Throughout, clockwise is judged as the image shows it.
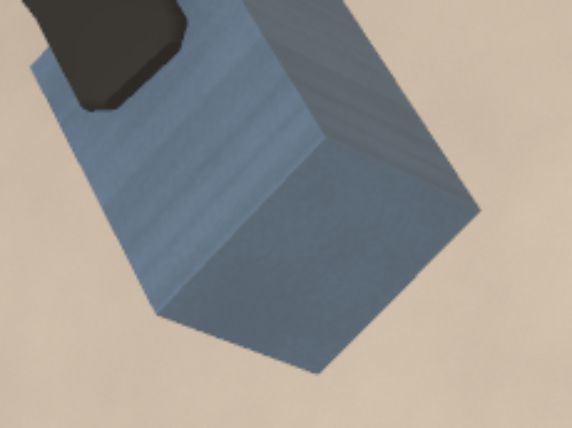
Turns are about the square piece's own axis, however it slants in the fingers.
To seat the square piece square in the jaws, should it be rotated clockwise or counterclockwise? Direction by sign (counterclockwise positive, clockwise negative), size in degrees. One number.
-6
